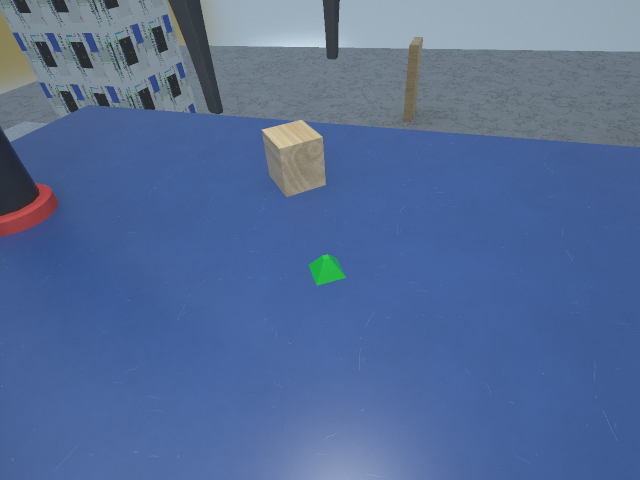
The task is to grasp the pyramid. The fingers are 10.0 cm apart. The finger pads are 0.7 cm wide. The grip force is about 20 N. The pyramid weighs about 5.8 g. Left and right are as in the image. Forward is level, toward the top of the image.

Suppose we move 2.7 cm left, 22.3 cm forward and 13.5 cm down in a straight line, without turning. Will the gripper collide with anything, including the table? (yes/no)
no
